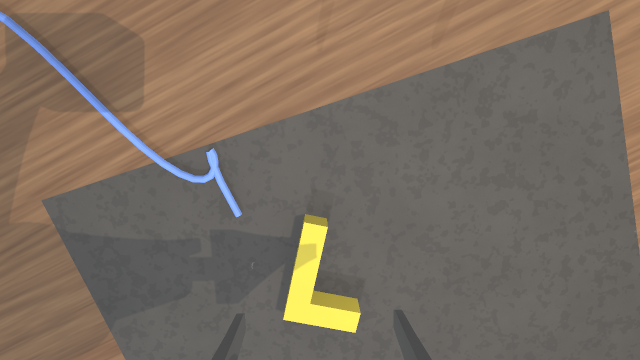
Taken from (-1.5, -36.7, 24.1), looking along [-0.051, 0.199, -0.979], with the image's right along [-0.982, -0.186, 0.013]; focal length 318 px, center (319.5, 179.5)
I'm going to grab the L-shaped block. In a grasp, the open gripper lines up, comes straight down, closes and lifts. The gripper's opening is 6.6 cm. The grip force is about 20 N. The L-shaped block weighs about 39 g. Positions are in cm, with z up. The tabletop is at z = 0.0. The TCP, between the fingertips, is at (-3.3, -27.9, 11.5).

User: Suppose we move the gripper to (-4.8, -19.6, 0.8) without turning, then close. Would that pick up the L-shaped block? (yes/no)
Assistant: no

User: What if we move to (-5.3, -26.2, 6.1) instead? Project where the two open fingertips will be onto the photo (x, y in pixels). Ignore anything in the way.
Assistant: (293, 294) and (398, 292)

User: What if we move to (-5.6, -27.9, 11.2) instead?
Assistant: (297, 324) and (440, 320)

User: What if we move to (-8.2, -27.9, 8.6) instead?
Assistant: (346, 300) and (467, 297)

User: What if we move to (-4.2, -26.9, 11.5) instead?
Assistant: (262, 343) and (408, 339)
